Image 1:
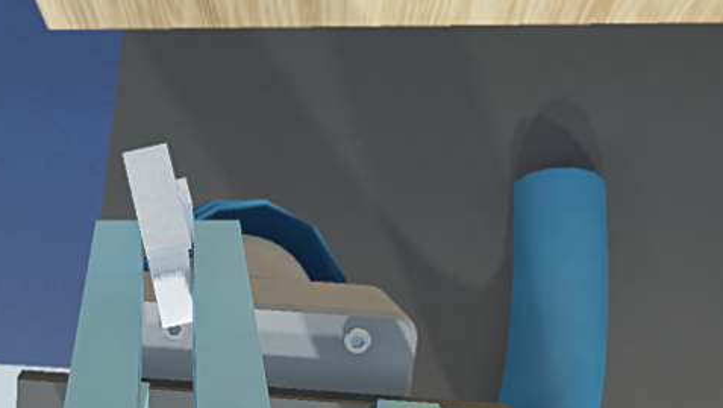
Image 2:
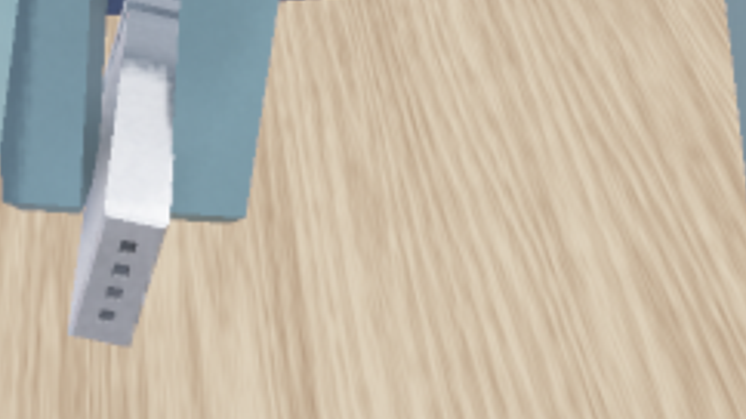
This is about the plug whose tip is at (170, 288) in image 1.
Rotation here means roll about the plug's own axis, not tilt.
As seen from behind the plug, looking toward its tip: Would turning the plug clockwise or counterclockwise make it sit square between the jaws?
Clockwise

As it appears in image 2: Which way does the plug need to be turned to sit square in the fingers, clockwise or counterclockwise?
Counterclockwise

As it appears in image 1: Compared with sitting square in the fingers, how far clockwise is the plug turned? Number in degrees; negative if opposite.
-12.6

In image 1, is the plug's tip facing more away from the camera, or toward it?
Away

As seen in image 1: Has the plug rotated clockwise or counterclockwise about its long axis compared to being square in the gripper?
Counterclockwise
